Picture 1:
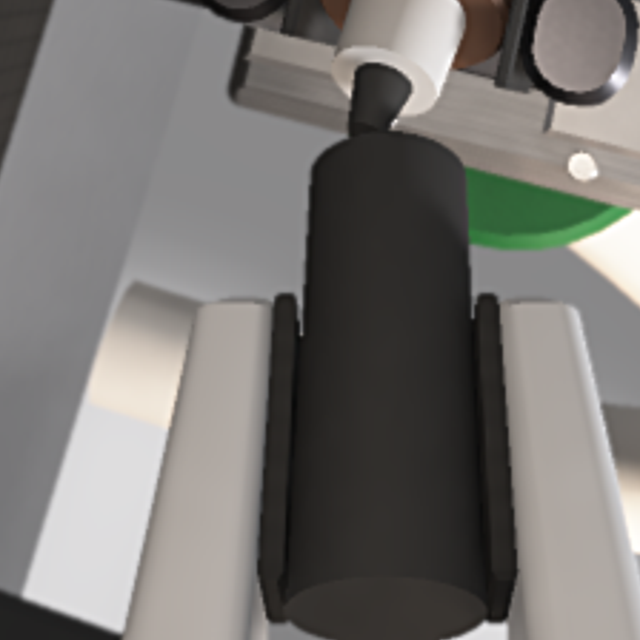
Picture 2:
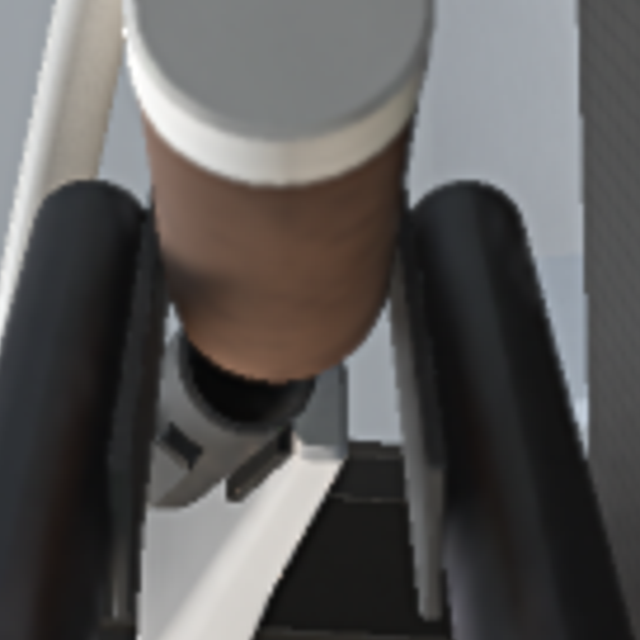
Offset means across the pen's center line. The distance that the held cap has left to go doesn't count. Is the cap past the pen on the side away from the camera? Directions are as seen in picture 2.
No
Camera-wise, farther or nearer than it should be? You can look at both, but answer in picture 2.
Nearer
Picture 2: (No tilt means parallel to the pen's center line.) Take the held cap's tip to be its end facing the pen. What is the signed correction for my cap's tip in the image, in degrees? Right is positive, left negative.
-16°
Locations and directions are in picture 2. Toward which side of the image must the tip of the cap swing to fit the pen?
Left
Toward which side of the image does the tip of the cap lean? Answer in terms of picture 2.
Right
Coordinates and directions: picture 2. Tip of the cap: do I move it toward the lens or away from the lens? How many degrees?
Away from the lens, 3°
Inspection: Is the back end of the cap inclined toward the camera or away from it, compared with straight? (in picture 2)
The back end is inclined 3° away from the camera.
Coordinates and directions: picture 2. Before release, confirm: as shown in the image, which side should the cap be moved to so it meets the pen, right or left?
Right
